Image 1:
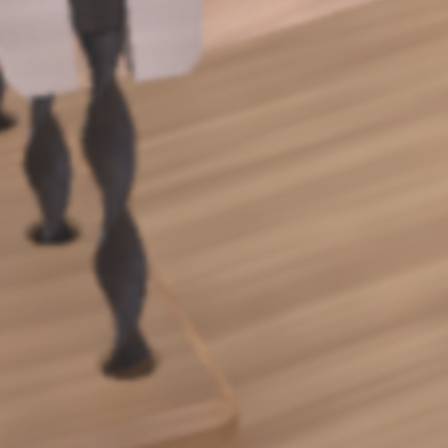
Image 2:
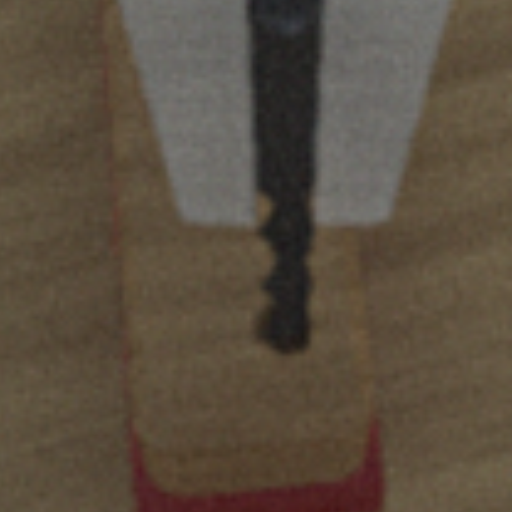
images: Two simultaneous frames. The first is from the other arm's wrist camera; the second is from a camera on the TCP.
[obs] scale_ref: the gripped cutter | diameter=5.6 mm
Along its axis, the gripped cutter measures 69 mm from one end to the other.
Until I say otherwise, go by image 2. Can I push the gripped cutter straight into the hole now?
Yes. It's lined up and straight, so guide it straight in.
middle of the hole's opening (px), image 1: (129, 362)
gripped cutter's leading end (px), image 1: (129, 360)
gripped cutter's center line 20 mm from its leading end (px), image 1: (113, 192)
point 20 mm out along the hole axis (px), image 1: (113, 193)
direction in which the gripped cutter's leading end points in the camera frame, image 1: [0.05, 0.79, 0.62]
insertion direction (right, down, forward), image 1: [0.05, 0.79, 0.61]
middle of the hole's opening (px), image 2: (285, 327)
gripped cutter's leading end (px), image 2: (285, 325)
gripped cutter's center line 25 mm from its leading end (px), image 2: (285, 235)
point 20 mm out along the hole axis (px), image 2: (285, 256)
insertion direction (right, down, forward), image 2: [0.00, 0.37, 0.93]
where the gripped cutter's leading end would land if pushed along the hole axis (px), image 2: (285, 326)
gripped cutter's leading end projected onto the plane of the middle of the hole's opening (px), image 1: (129, 361)
